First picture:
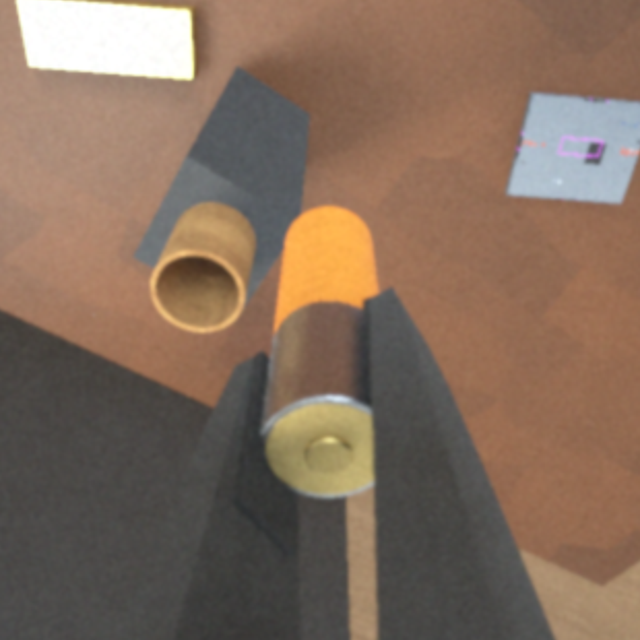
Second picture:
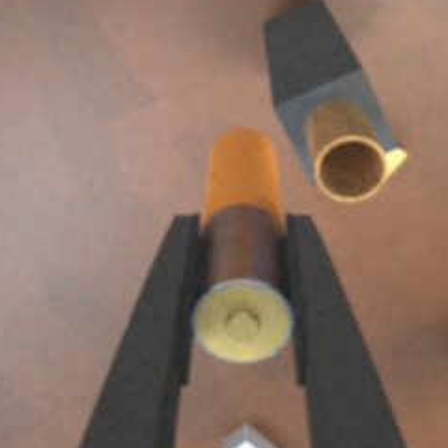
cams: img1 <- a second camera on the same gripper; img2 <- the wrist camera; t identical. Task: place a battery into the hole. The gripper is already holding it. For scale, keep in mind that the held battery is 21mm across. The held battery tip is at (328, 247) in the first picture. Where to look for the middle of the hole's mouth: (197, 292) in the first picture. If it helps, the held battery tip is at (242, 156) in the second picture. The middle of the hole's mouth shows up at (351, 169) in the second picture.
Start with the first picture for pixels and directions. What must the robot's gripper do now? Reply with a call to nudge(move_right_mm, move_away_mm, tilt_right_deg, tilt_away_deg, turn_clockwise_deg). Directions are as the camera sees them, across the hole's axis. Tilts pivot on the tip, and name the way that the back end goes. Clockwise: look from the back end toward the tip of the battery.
nudge(-29.7, 20.4, 0, 0, 0)
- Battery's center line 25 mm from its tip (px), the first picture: (328, 299)
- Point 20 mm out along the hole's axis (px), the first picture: (183, 336)
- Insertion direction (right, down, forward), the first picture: [0.00, -0.58, 0.82]
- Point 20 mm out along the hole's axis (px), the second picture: (363, 204)
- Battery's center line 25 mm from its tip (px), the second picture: (242, 199)
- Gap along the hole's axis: 1 mm
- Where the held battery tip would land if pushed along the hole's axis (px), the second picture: (242, 154)
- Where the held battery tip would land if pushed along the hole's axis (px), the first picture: (328, 244)
